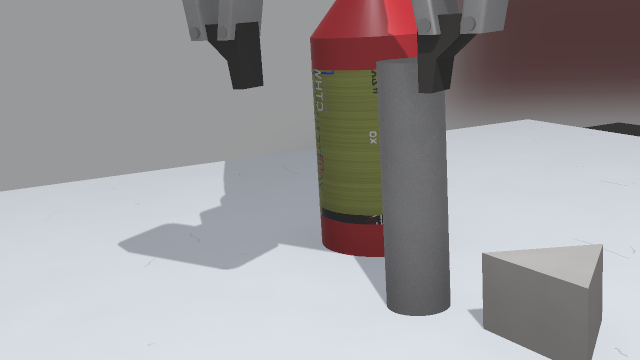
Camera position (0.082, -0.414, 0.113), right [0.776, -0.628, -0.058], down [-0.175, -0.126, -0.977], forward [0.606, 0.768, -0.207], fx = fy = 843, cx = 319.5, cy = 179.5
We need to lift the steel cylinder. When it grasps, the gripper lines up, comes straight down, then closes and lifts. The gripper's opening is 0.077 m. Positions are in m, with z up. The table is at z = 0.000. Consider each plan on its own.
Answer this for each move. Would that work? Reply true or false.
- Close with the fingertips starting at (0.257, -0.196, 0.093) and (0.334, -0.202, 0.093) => false
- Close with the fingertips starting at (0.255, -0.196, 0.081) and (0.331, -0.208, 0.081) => true
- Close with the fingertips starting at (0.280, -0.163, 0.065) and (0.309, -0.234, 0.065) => true
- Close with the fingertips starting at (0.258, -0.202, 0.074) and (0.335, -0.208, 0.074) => true
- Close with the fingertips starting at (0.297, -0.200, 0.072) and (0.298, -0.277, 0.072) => false
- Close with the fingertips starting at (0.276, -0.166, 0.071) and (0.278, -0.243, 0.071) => false
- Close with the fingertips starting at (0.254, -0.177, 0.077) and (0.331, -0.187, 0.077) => false
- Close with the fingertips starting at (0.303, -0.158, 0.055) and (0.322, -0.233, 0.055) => false
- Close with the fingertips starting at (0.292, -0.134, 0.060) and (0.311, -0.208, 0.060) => false
